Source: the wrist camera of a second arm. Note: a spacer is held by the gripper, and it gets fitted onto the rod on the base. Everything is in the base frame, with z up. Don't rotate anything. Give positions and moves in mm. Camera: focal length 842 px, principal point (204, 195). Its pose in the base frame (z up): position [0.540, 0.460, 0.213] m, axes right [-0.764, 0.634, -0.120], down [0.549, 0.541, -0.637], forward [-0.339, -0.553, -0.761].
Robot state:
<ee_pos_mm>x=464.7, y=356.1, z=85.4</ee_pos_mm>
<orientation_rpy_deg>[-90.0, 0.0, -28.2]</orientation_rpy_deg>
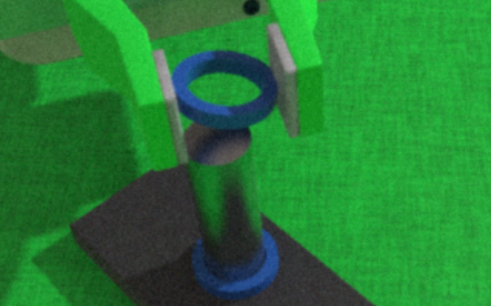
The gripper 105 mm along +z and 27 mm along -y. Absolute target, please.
x=464.7, y=329.1, z=190.4
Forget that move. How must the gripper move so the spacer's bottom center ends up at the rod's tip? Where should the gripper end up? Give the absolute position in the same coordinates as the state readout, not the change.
x=468.4, y=355.9, z=74.0
